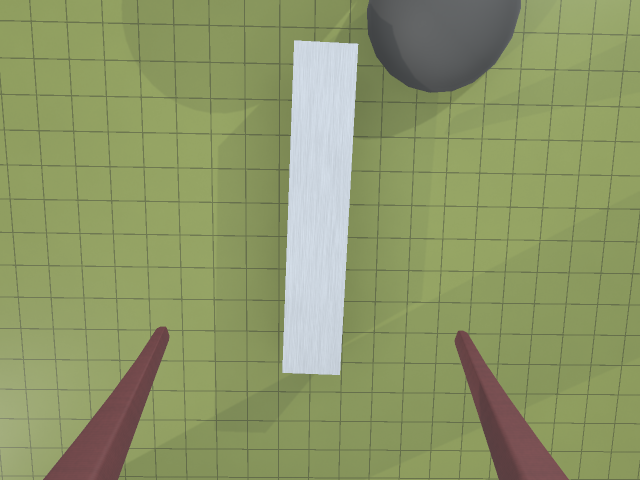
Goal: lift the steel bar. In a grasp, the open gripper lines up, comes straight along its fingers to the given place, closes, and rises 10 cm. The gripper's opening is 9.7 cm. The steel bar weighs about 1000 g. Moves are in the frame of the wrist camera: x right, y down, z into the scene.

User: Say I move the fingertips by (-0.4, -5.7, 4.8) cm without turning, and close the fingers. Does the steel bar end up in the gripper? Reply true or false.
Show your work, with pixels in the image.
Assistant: Open fingertips: (201, 183) and (410, 188)
Their height above the table: 2.5 cm
Way in: clear.
The fingers overlap it by 0.9 cm from their tips.
Width at the pads: 2.7 cm
Once gripped, the pads press on it head-on.
Weight: about 1000 g
Center of mass: (318, 214)
The pads can hold that.
Answer: true

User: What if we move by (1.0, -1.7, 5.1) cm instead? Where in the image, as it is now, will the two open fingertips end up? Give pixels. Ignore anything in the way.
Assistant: (233, 268) and (438, 271)

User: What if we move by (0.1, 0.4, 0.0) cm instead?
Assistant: (172, 345) and (460, 348)

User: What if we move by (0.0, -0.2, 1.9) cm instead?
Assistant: (188, 313) and (438, 317)

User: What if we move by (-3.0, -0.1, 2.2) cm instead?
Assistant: (112, 314) and (359, 318)

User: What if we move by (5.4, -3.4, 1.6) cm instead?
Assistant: (329, 232) and (583, 237)

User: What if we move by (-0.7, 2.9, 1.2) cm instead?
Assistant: (163, 403) and (426, 406)

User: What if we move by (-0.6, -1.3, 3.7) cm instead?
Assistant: (189, 281) and (412, 285)

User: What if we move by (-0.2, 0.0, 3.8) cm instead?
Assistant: (198, 310) and (419, 313)
